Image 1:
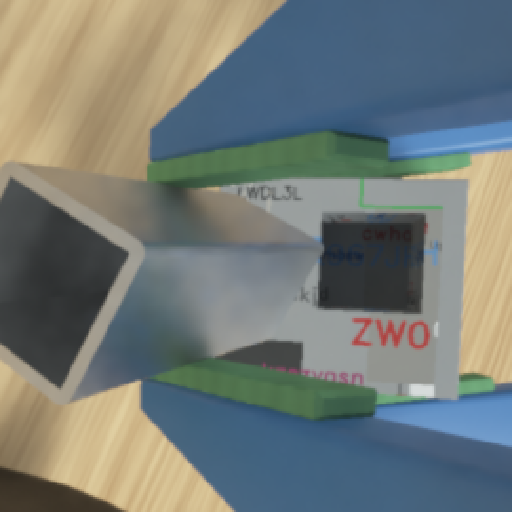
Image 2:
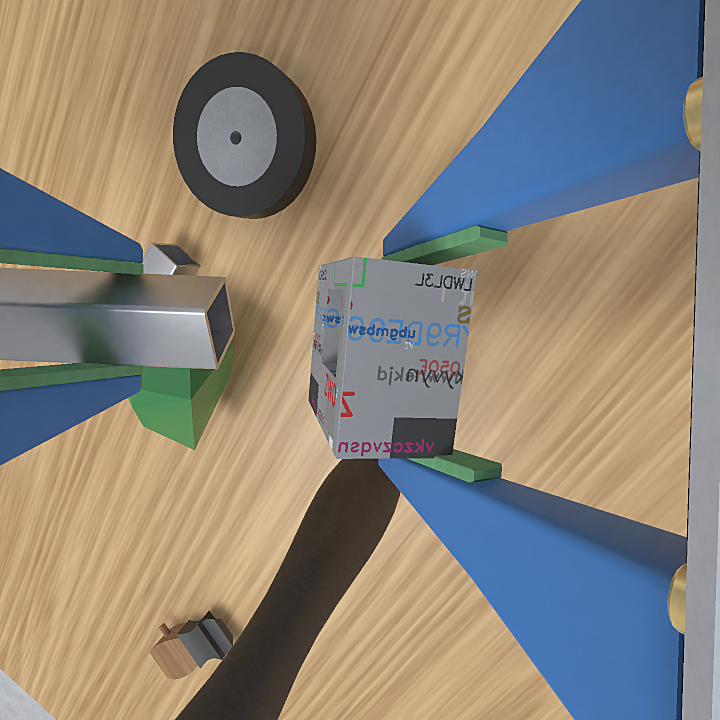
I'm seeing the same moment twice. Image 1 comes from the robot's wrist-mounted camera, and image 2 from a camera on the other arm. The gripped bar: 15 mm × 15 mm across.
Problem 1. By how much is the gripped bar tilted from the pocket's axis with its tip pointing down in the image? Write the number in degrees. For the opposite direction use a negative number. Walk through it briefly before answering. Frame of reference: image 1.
Tip at (249, 266)
50 mm back along its center line: (47, 281)
If it were straight, that would be at (197, 252)
The difference has a component of 27.0 px down in the image
At about 12.58 px/mm, that's 27.0 / 12.58 = 2.1 mm
Its back end leans asin(2.1 / 50) = 2° that way, so its tip points up in the image
Final answer: -2
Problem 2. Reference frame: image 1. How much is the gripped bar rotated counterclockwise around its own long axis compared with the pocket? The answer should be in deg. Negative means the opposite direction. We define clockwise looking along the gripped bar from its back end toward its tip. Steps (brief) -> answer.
Across its tip, its midline runs from (223, 313) to (277, 217)
Matched to the pocket, that would run from (248, 321) to (251, 210)
So it's rolled about 28° clockwise
Final answer: -28
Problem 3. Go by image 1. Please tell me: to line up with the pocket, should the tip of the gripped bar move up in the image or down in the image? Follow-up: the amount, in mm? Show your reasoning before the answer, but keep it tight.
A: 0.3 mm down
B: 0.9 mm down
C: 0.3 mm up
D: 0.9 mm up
Tip at (249, 266), pocket at (370, 262)
Gap along the axis ≈ 21.1 mm
Pushed straight in, it lands at (260, 269)
Its miss has a component of 5.9 px down in the image
Scale that way ≈ 6.37 px/mm
Offset = 5.9 / 6.37 = 0.9 mm
Final answer: D
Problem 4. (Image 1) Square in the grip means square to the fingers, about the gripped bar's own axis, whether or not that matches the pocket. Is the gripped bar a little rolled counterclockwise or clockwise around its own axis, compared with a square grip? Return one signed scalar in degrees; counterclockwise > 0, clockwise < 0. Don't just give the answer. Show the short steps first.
Across its tip, its midline runs from (223, 313) to (277, 217)
Square in the fingers, that would run from (248, 321) to (251, 210)
So it's rolled about 28° clockwise
Final answer: -28
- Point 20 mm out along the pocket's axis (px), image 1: (380, 258)
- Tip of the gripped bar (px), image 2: (221, 322)
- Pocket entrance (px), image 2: (331, 330)
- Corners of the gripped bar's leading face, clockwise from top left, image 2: (225, 275), (235, 332), (216, 371), (203, 310)
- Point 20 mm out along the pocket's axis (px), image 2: (221, 322)
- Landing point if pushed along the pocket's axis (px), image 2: (318, 329)
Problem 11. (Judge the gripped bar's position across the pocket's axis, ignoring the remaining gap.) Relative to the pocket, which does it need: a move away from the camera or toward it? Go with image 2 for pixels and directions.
toward
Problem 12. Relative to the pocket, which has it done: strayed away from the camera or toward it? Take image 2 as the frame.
away
